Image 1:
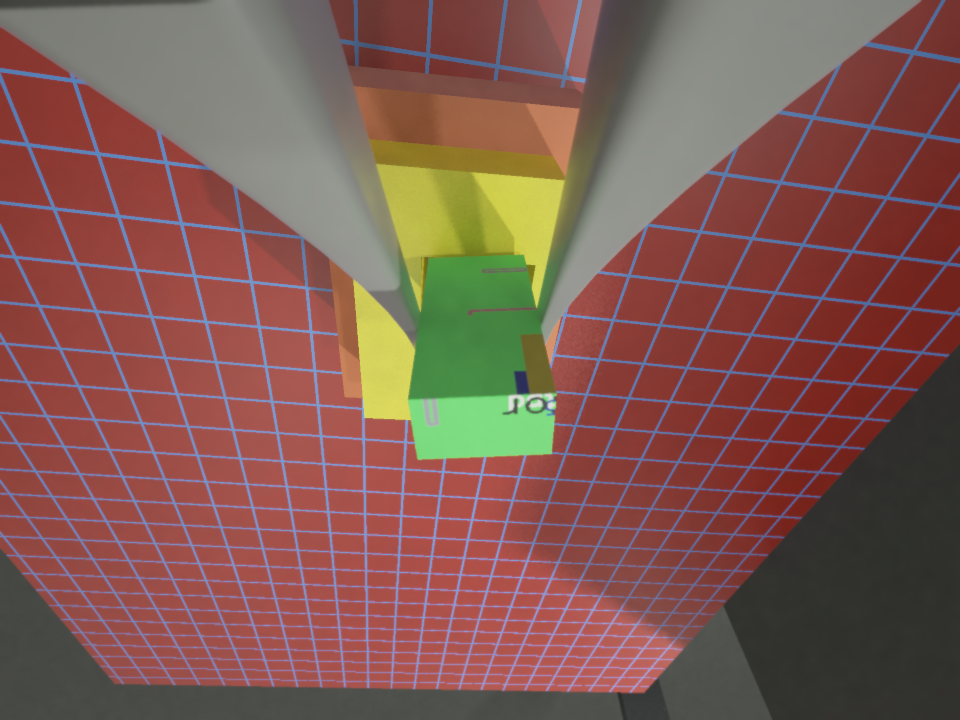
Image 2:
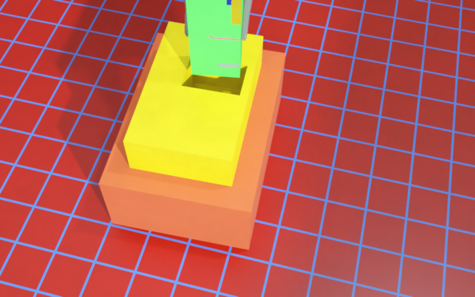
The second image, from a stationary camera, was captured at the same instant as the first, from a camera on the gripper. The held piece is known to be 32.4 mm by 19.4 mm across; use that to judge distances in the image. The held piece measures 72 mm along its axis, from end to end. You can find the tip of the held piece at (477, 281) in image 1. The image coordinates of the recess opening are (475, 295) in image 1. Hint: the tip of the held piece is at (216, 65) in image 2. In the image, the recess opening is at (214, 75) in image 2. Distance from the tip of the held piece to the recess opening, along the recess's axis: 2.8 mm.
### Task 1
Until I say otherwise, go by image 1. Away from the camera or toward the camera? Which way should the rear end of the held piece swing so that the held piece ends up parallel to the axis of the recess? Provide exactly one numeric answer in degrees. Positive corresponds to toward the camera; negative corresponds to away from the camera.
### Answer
0

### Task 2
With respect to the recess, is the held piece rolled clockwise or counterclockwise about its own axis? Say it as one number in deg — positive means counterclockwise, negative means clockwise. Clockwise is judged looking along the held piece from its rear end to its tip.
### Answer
7

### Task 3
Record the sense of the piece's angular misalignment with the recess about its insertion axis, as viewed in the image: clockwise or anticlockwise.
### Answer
anticlockwise

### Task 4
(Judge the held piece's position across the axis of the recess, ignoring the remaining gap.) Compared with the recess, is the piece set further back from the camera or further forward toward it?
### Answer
Further forward

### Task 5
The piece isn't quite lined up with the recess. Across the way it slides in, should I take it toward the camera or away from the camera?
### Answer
away

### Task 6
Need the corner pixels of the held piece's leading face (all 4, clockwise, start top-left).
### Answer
(428, 257), (524, 254), (522, 303), (433, 307)

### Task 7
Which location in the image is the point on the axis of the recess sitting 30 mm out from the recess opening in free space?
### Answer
(477, 341)

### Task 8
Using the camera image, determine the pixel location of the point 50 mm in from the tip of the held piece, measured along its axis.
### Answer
(481, 369)

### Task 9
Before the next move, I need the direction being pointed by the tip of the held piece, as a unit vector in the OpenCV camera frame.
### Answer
[-0.03, -0.60, 0.80]

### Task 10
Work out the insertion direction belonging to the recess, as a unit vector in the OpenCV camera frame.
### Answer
[-0.03, -0.60, 0.80]

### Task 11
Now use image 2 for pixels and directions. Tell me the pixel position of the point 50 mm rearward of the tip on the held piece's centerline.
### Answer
(215, 9)

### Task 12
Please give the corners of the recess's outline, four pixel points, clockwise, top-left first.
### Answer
(190, 56), (247, 65), (239, 95), (180, 85)

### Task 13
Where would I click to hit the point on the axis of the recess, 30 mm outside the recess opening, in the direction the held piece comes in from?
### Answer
(213, 44)

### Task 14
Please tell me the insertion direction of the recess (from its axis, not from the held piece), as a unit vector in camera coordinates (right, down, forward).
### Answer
[-0.01, 0.56, 0.83]

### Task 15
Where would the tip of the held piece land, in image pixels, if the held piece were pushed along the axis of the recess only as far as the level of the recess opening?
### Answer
(217, 67)

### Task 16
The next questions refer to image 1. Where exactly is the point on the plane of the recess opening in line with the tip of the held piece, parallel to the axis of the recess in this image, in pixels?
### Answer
(477, 278)
